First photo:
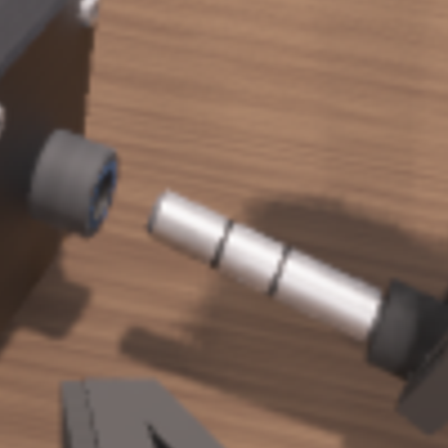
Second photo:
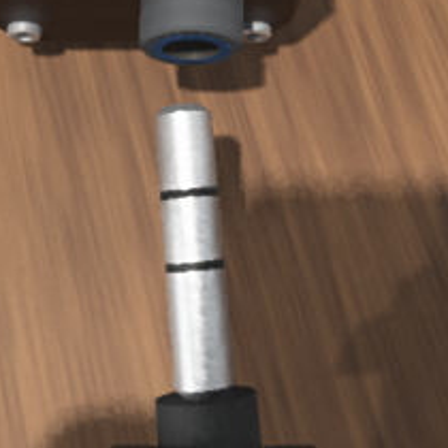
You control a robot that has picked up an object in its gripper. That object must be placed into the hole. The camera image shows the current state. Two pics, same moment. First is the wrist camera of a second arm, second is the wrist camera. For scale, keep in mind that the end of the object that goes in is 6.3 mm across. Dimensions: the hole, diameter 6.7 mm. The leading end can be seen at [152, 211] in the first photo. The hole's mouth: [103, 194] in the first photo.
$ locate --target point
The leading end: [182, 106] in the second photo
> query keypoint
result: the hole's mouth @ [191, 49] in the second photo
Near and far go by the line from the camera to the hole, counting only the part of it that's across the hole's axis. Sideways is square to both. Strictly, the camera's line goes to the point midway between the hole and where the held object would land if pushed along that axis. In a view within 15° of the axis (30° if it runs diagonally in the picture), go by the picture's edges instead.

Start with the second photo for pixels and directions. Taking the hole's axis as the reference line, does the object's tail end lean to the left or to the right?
Right
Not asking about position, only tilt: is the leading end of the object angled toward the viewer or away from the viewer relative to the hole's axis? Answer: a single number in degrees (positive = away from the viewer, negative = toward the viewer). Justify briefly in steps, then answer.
If it were straight, the object would be seen about 73° from end-on
It's seen about 83° from end-on
Its tail end leans 83 - 73 = 10° away from the viewer, so its leading end points toward the viewer
Answer: -10
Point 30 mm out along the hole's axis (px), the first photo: [327, 279]
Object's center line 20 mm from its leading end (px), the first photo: [301, 282]
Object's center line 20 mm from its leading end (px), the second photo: [197, 294]
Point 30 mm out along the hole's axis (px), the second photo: [188, 324]
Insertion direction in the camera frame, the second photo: [0.00, -0.92, 0.39]
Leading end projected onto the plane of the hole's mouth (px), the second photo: [182, 46]
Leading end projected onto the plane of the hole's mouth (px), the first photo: [101, 192]
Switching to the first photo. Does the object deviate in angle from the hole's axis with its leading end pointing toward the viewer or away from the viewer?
Toward
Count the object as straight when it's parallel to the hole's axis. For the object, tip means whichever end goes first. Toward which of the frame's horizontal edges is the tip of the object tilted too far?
Toward the top edge
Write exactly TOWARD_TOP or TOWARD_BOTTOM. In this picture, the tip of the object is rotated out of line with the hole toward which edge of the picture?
TOWARD_TOP
